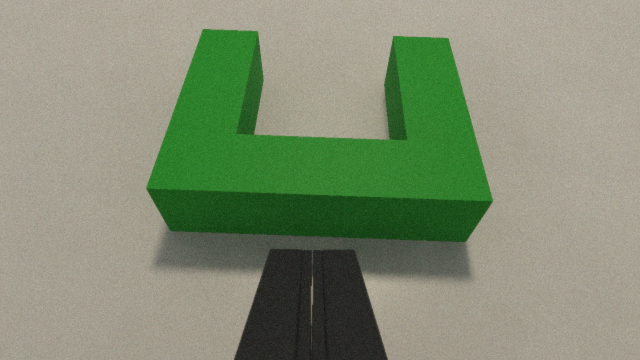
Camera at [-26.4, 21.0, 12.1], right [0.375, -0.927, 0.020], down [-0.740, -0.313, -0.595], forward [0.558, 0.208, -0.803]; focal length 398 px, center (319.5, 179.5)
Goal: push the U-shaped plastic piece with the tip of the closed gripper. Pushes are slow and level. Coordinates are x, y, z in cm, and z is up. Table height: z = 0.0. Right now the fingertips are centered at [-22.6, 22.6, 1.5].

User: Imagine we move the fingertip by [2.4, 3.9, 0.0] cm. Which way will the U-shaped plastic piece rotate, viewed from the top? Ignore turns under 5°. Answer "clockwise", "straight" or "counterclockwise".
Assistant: clockwise

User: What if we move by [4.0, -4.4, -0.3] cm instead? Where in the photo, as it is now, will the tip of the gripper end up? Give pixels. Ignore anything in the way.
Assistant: [490, 230]
